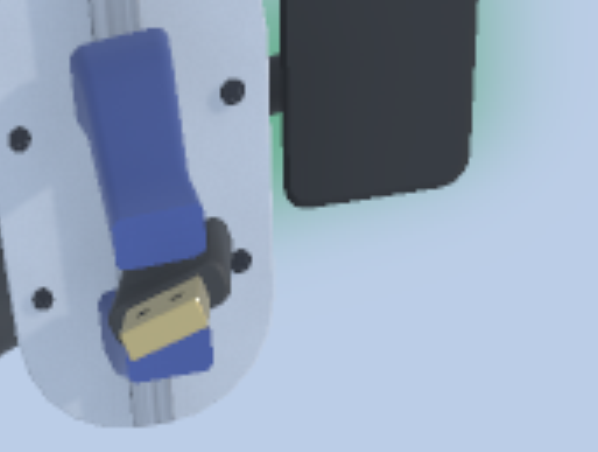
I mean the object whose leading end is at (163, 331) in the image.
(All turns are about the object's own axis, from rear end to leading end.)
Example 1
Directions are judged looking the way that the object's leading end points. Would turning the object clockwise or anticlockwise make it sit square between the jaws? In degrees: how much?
18° anticlockwise
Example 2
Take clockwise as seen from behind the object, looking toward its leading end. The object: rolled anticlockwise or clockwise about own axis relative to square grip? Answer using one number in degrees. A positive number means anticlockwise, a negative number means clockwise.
-18
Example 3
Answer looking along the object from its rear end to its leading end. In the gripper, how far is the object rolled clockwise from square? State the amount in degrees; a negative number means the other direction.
18
